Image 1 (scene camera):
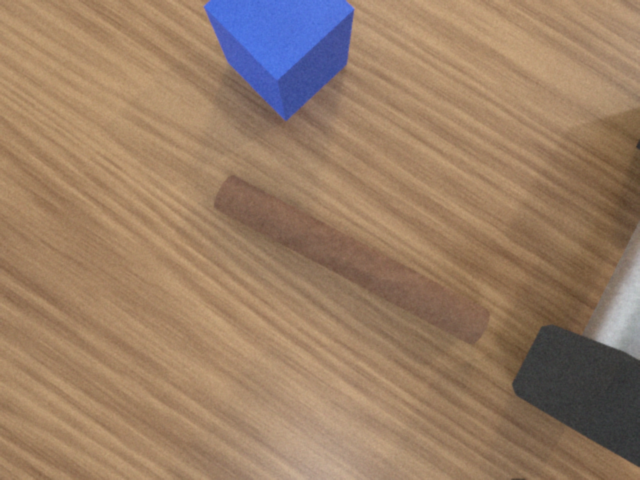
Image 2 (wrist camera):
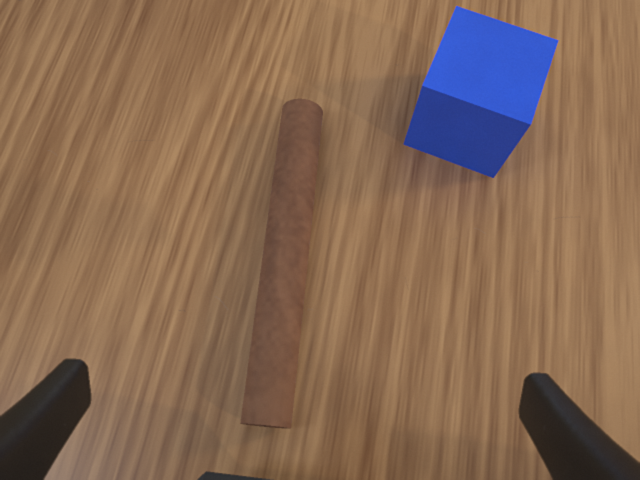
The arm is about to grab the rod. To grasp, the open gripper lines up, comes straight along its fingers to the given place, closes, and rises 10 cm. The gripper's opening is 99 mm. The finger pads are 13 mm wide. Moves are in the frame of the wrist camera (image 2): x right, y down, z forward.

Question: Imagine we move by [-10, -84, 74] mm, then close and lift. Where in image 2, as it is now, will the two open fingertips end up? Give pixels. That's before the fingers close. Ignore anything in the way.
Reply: [148, 99] and [418, 109]

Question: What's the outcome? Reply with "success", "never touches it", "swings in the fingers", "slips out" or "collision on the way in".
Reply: never touches it

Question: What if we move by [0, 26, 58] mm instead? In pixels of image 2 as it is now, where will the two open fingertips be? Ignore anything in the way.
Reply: [162, 415] and [457, 423]

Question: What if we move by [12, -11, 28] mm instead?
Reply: [174, 317] and [526, 328]

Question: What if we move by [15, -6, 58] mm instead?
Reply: [207, 319] and [502, 328]
